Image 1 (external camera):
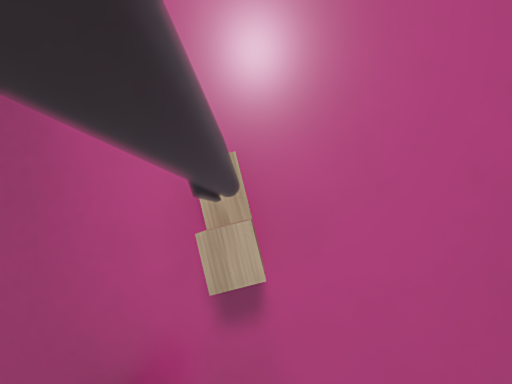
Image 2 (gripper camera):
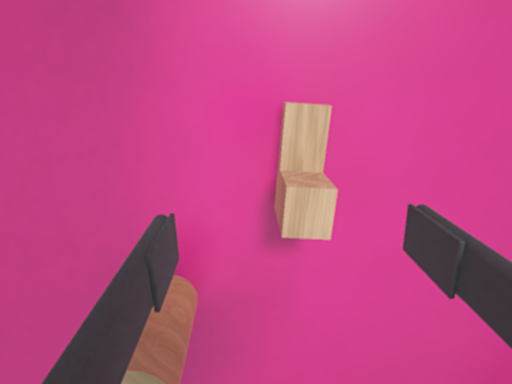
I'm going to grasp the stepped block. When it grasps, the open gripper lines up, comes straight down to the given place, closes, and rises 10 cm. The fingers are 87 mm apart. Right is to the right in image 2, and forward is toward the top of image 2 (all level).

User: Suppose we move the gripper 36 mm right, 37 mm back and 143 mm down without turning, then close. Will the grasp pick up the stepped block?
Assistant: Yes
